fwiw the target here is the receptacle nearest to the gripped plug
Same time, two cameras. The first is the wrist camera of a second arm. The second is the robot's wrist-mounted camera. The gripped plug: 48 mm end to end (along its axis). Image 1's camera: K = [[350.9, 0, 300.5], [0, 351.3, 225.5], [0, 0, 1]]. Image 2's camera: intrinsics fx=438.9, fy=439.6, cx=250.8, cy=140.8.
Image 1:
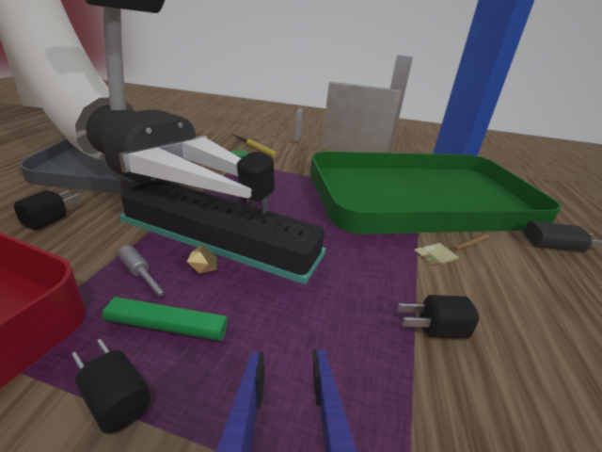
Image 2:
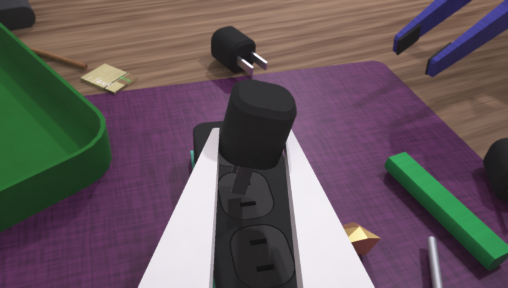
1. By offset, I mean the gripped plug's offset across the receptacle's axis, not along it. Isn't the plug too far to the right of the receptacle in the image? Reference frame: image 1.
Yes
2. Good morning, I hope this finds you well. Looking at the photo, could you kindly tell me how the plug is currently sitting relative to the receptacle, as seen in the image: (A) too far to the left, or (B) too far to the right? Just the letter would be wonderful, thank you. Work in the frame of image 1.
B
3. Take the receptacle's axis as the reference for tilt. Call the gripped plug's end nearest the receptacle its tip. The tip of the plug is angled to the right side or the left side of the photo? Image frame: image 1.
It is angled to the right side.
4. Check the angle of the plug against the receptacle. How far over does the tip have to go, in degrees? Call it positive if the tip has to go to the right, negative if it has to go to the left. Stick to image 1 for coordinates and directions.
-5°
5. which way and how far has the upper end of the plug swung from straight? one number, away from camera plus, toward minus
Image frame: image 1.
-10°
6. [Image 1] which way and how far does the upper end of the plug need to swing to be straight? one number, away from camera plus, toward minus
+10°
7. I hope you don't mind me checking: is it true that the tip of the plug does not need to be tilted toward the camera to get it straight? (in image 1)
No
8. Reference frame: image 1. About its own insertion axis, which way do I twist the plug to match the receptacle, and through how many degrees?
Counterclockwise, through 11 degrees.
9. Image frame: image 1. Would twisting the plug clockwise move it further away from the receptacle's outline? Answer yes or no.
Yes
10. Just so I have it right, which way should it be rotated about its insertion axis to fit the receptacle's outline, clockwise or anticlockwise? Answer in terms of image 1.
Anticlockwise
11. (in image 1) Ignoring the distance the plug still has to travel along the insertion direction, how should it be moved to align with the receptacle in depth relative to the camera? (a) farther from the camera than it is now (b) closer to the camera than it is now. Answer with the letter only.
b
